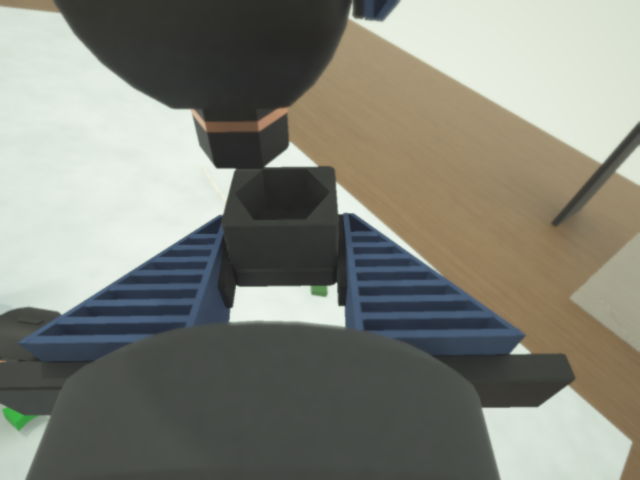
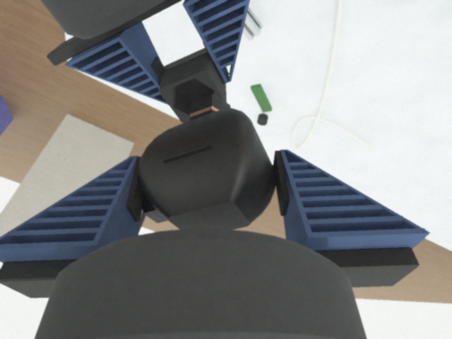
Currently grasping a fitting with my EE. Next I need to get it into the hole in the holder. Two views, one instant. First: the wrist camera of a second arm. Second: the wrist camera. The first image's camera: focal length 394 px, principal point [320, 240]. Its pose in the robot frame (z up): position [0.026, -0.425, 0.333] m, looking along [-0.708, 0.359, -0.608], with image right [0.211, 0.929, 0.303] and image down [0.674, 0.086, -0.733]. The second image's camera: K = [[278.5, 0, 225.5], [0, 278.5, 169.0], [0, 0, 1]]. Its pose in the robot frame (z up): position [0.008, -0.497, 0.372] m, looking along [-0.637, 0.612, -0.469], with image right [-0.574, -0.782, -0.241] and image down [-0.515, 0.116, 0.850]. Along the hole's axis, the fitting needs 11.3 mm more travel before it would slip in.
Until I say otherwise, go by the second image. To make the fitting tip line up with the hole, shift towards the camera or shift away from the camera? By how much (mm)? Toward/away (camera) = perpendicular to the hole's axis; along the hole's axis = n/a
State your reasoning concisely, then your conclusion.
The second image: leading end at [210, 111], hole at [193, 99]
The first image: leading end at [244, 149], hole at [282, 192]
Let g be the gap along the axis, d the offset away from the second image's camera, and s the offset to the right in the second image
s ≈ 8.6 mm
In the second image it looks 4.8 mm out along the axis: 0.59 g + 0.8 d - 0.04 s = 4.8
In the first image it looks 11.1 mm out along the axis: 0.8 g + 0.48 d + 0.35 s = 11.1
Solving: g = 11.2 mm, d = -1.8 mm
Answer: 1.8 mm away
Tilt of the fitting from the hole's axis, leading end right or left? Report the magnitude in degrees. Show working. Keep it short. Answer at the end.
Leading end at [210, 111]
50 mm back along its center line: [210, 197]
If it were straight, that would be at [207, 195]
The difference has a component of 2.4 px right
At about 2.62 px/mm, that's 2.4 / 2.62 = 0.9 mm
Its rear end leans asin(0.9 / 50) = 1° that way, so its leading end points left
Answer: 1° left
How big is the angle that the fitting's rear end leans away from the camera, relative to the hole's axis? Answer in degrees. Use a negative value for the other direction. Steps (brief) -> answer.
If it were straight, the fitting would be seen about 38° from end-on
It's seen about 40° from end-on
Its rear end leans 40 - 38 = 2° away from the camera, so its leading end points towards the camera
Answer: +2
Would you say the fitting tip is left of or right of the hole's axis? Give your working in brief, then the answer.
Leading end at [210, 111], hole at [193, 99]
Gap along the axis ≈ 11.3 mm
Pushed straight in, it lands at [210, 97]
Its miss has a component of 16.5 px right
Scale that way ≈ 1.93 px/mm
Offset = 16.5 / 1.93 = 8.5 mm
Answer: Right
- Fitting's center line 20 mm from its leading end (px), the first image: [232, 63]
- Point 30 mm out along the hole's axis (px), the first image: [271, 75]
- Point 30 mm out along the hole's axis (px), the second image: [190, 139]
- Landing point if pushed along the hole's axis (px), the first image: [250, 187]
